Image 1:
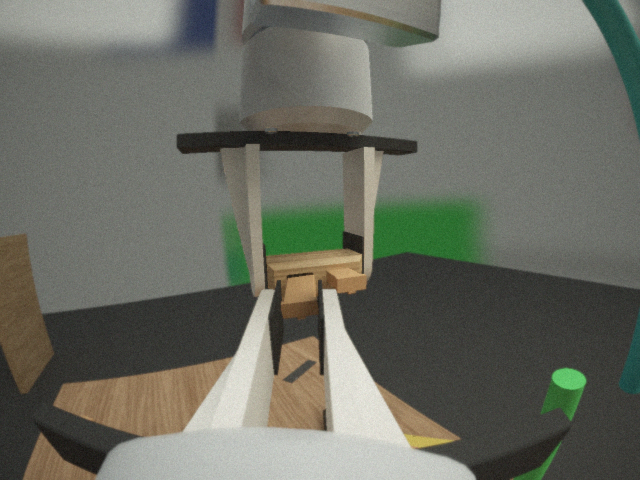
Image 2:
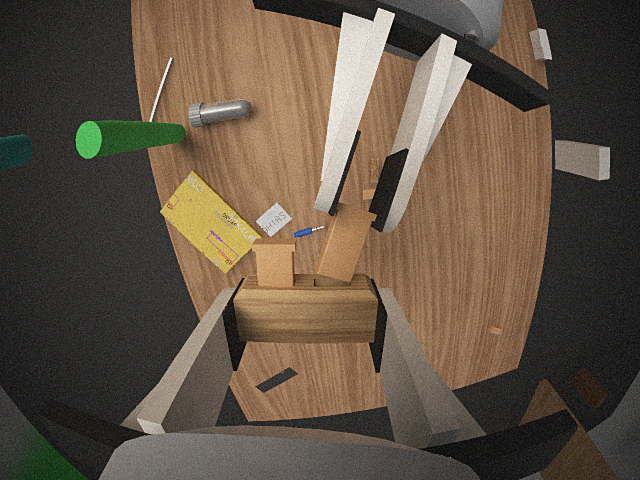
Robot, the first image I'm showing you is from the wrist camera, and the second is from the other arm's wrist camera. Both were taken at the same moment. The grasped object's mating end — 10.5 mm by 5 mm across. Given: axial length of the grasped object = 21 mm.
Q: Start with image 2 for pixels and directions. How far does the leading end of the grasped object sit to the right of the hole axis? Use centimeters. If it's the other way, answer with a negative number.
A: 0.00
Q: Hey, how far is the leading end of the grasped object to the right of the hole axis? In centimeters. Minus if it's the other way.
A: 0.00
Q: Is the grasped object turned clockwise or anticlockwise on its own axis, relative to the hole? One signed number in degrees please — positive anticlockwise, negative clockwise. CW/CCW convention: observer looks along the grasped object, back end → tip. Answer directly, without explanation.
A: +9
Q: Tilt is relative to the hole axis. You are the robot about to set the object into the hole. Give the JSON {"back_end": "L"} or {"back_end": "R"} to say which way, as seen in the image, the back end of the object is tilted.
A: {"back_end": "R"}
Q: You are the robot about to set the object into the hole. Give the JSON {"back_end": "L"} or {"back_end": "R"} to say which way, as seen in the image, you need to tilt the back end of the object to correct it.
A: {"back_end": "L"}
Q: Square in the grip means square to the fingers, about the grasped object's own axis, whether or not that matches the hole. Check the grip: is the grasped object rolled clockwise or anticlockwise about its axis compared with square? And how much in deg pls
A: 9° anticlockwise
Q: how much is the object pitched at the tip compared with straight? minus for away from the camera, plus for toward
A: +9°
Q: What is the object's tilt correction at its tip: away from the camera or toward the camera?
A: The tip needs 9° away from the camera.
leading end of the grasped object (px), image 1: [301, 281]
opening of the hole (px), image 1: [300, 280]
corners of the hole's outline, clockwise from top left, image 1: [286, 275], [313, 272], [313, 285], [287, 288]
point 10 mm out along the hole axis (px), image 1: [307, 287]
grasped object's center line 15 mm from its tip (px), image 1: [300, 300]
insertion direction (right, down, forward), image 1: [-0.33, -0.15, 0.93]
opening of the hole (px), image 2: [332, 282]
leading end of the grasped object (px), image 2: [332, 276]
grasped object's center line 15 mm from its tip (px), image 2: [349, 227]
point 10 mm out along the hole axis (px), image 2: [332, 250]
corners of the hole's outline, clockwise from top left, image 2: [313, 278], [350, 278], [351, 286], [313, 286]
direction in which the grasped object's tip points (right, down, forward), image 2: [-0.31, 0.94, 0.15]
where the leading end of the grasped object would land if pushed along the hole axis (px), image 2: [332, 282]
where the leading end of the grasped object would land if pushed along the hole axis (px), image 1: [300, 280]
